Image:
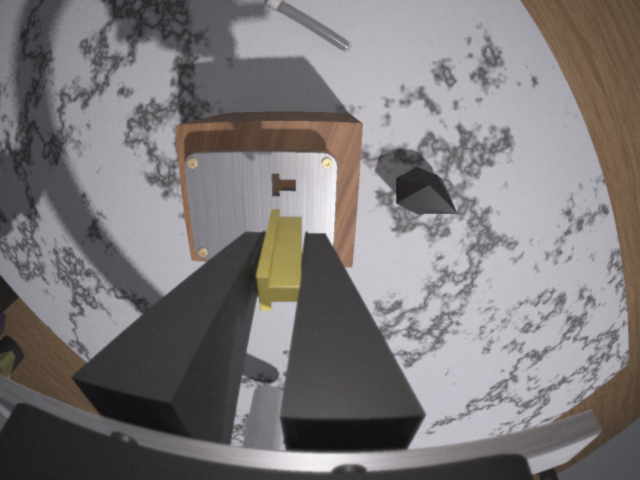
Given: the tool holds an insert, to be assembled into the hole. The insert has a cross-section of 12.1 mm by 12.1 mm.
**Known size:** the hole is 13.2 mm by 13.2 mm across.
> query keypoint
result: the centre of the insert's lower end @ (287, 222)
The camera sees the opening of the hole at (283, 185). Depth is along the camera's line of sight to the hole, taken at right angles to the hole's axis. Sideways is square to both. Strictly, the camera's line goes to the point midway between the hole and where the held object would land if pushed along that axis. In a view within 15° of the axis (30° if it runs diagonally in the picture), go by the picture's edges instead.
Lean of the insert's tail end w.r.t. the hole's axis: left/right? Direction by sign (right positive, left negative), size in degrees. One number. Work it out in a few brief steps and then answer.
Tip at (287, 222)
30 mm back along its center line: (283, 260)
If it were straight, that would be at (277, 258)
The difference has a component of 6.5 px right
At about 3.08 px/mm, that's 6.5 / 3.08 = 2.1 mm
Its tail end leans asin(2.1 / 30) = 4° that way, so its tip points left
Final answer: 4
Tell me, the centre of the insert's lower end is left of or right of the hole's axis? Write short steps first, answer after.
Tip at (287, 222), hole at (283, 185)
Gap along the axis ≈ 47.6 mm
Pushed straight in, it lands at (297, 189)
Its miss has a component of 13.8 px right
Scale that way ≈ 1.83 px/mm
Offset = 13.8 / 1.83 = 7.5 mm
Final answer: Right
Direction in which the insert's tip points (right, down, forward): [-0.05, -0.46, 0.89]
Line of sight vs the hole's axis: 17 degrees
